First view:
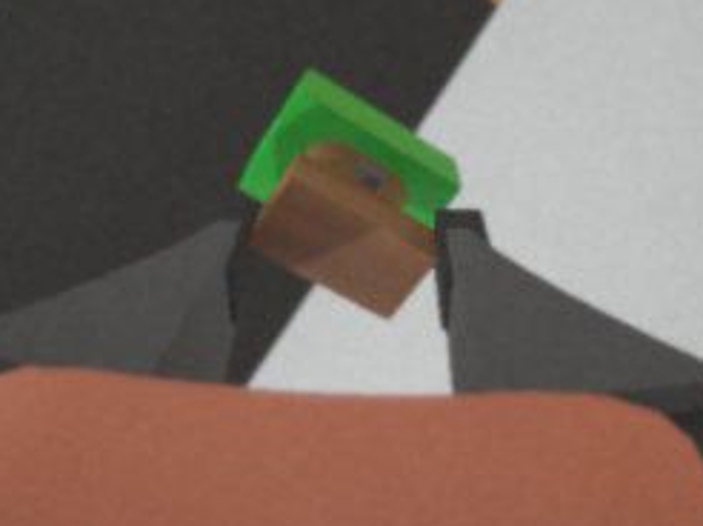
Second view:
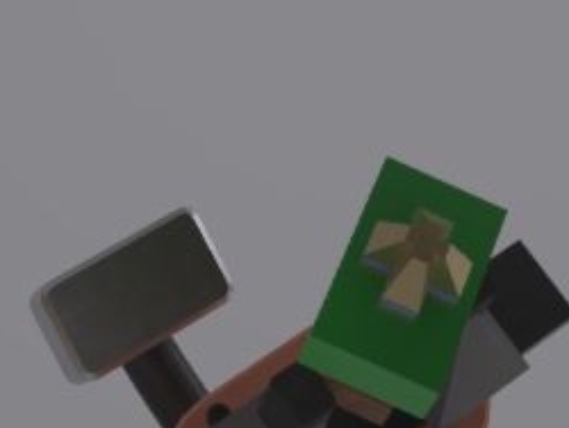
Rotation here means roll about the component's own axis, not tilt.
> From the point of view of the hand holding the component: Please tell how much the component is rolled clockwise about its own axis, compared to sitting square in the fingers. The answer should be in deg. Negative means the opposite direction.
32
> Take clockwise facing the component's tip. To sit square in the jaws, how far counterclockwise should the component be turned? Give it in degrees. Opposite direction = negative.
-32
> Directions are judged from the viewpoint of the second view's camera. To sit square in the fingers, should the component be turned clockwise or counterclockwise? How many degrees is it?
clockwise, 32°
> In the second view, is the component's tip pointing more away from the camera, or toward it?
toward
